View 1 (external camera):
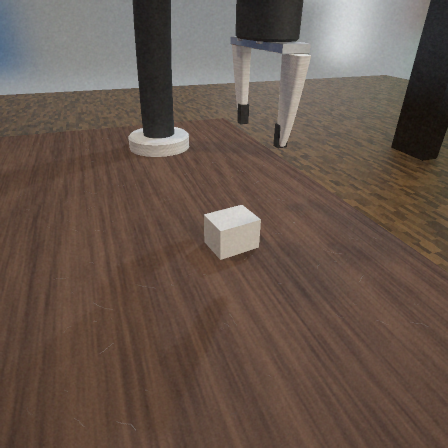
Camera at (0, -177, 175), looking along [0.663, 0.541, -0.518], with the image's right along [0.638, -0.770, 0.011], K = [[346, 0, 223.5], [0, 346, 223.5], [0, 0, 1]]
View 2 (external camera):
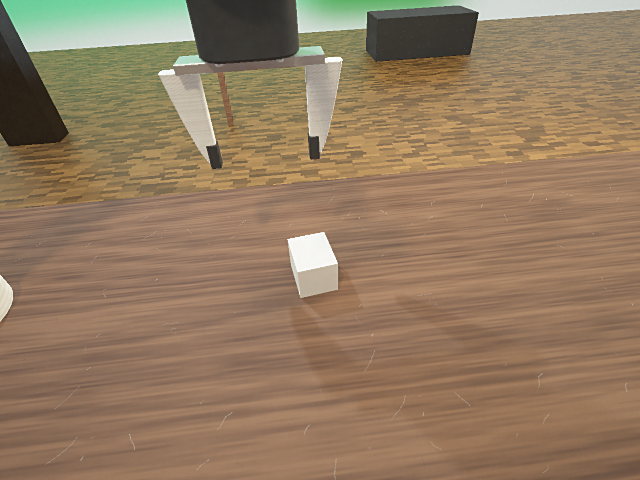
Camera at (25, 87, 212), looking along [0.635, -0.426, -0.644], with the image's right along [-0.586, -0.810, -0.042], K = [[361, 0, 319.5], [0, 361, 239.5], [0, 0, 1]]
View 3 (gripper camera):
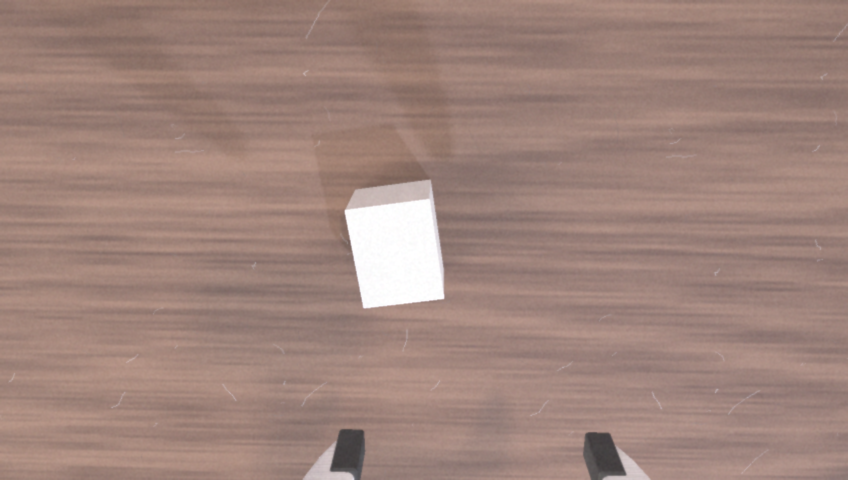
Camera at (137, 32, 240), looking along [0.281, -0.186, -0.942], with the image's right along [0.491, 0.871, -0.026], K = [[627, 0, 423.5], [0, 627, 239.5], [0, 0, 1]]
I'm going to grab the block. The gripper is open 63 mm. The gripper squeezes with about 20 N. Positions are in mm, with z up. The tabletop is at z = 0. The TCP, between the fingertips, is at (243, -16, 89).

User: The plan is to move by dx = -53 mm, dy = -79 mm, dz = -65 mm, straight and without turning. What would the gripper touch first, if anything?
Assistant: Nothing

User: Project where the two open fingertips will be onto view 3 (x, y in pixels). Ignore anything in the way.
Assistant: (140, 314) and (302, 315)

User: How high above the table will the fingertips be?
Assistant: 24 mm
